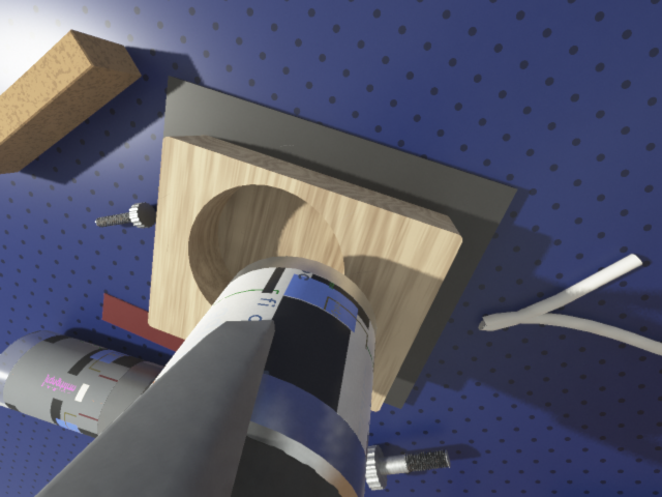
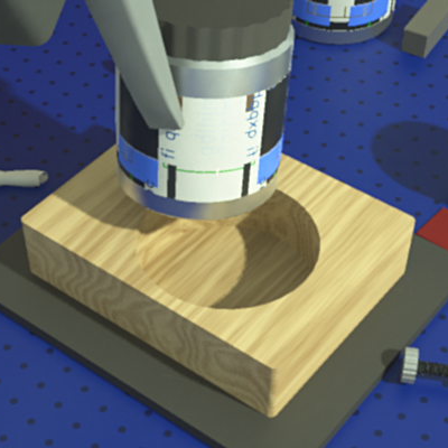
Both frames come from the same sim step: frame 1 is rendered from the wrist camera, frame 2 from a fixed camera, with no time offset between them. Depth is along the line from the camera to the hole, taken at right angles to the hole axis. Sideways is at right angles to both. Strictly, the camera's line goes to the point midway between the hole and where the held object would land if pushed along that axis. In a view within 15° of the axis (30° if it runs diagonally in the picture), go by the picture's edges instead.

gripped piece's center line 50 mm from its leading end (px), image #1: (255, 434)
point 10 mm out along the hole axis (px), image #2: (228, 222)
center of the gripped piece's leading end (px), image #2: (197, 177)
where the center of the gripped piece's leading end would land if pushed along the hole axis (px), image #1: (307, 304)
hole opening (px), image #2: (227, 240)

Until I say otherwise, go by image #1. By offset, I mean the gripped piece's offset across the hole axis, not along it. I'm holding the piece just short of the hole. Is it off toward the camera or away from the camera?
It's off away from the camera.

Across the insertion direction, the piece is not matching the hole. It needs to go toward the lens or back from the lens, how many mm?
Toward the lens, 3.7 mm.
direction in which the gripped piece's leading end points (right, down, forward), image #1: [0.17, -0.48, 0.86]
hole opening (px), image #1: (263, 266)
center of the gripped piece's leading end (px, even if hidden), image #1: (299, 319)
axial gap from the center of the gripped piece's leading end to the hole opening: 12.9 mm

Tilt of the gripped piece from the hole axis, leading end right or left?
left
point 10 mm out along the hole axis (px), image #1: (254, 276)
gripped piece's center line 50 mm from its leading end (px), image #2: (203, 64)
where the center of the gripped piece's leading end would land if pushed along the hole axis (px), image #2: (197, 200)

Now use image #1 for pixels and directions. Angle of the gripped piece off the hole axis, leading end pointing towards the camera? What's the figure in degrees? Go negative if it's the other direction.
7.4

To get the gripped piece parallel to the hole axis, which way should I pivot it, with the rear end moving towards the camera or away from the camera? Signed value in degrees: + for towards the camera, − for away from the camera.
7.4

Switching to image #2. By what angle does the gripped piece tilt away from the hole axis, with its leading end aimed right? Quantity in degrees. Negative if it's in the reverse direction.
-2.9

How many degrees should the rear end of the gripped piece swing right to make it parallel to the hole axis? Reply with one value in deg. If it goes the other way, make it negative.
-2.9
